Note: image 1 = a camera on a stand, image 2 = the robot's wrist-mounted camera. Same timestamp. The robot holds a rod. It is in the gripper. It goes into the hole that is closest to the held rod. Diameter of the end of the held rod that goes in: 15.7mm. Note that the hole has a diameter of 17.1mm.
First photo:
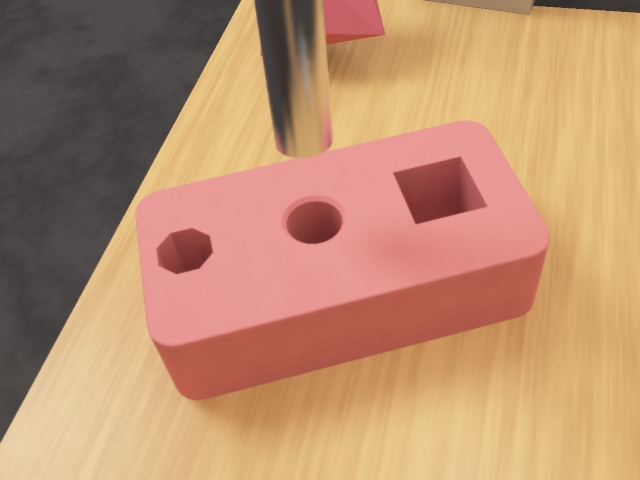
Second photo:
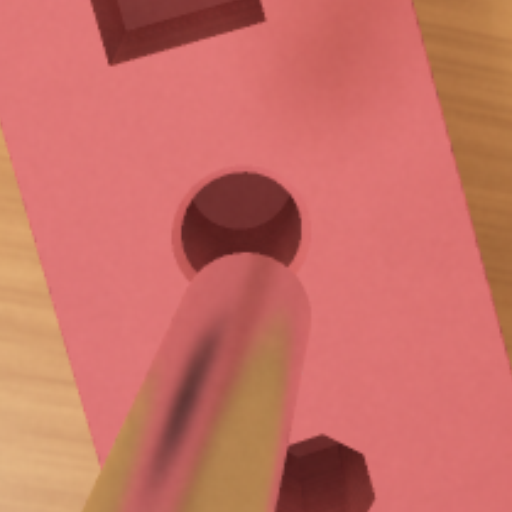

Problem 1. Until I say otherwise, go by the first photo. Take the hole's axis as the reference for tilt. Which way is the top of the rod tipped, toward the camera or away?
away
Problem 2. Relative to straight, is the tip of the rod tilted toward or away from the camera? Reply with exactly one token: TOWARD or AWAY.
TOWARD
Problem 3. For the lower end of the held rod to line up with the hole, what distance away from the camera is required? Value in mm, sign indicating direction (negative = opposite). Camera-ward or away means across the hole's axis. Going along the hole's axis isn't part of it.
+0.3
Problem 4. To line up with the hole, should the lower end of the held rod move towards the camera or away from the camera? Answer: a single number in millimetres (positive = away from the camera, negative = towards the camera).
+0.3
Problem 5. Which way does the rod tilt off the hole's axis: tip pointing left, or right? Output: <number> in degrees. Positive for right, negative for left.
-1
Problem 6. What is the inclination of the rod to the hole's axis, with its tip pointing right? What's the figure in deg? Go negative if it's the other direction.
-1
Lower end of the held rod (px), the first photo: [303, 140]
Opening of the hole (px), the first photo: [313, 219]
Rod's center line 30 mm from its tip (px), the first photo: [292, 37]
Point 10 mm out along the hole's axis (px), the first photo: [310, 196]
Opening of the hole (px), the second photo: [242, 234]
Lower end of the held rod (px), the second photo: [245, 318]
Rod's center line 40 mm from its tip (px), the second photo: [190, 486]
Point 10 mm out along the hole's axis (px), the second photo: [242, 257]
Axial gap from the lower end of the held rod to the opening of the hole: 32.5 mm
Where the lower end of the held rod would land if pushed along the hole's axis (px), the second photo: [243, 232]
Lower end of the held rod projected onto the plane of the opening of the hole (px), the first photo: [314, 219]
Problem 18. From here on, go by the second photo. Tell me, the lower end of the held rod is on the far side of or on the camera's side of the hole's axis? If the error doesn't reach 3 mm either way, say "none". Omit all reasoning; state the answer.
none
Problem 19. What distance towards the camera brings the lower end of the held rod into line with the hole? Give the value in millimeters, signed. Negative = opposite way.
-0.3
